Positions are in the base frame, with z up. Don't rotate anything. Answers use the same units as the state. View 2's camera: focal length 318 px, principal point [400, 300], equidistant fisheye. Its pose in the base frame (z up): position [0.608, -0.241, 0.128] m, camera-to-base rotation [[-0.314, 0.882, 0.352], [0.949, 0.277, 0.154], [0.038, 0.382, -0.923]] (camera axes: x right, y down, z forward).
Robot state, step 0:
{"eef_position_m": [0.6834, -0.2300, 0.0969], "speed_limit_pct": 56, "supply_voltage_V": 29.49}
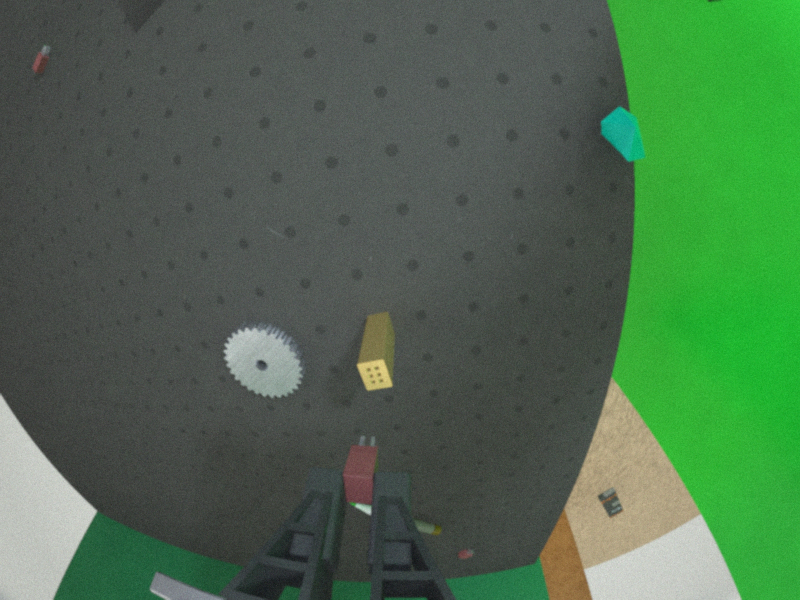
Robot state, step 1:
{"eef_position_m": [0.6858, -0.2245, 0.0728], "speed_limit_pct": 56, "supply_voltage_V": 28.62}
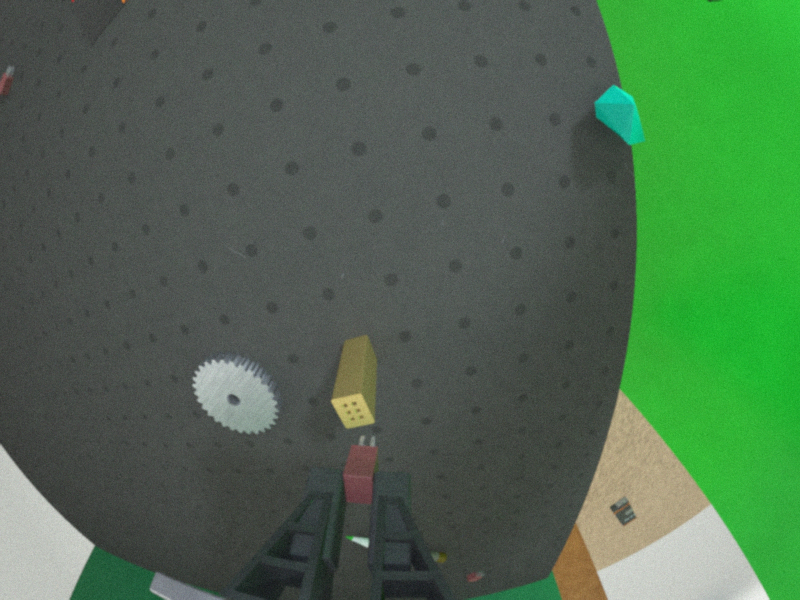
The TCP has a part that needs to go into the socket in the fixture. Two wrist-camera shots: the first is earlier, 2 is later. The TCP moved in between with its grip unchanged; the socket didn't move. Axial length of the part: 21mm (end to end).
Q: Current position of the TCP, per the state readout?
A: [0.6858, -0.2245, 0.0728]
